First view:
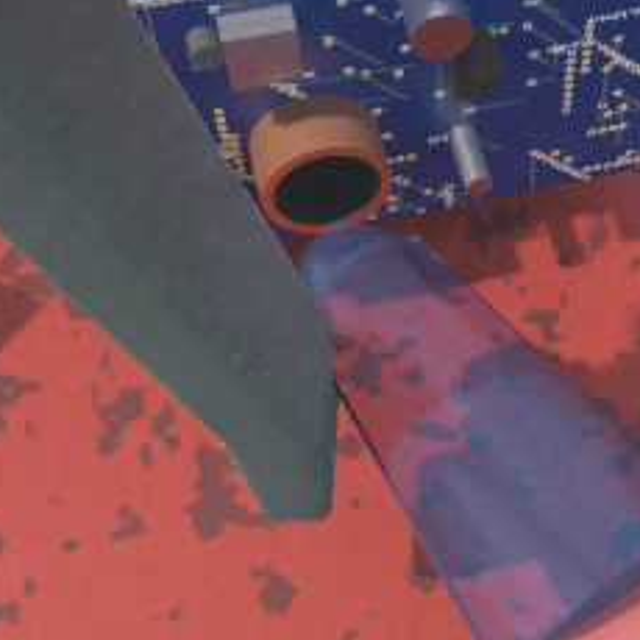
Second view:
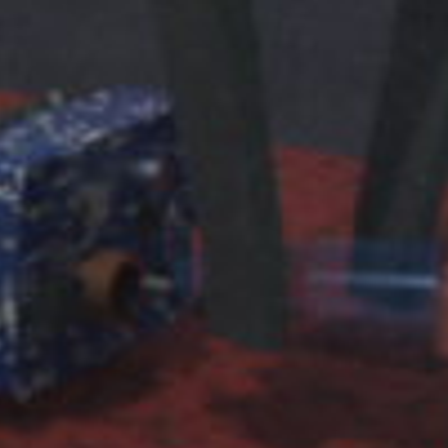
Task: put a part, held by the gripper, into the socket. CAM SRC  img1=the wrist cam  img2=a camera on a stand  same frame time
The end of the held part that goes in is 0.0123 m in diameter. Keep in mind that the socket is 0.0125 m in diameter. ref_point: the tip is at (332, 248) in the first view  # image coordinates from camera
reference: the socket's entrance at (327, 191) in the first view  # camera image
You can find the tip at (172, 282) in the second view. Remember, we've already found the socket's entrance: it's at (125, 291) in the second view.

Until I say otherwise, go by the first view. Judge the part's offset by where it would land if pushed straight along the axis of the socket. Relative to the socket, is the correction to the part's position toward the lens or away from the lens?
Away from the lens
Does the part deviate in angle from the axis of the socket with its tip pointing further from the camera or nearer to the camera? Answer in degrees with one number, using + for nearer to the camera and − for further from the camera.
+1.0
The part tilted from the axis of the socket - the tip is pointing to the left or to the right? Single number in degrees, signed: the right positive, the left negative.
-20.1
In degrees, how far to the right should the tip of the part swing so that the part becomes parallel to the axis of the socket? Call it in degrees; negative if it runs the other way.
+20.1
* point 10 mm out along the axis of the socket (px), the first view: (346, 262)
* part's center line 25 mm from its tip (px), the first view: (463, 415)
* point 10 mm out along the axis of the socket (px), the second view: (169, 301)
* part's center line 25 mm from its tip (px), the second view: (300, 294)
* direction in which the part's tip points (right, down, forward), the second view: [-0.96, -0.05, 0.29]
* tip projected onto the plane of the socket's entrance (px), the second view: (122, 271)
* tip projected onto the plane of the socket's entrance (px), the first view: (311, 168)
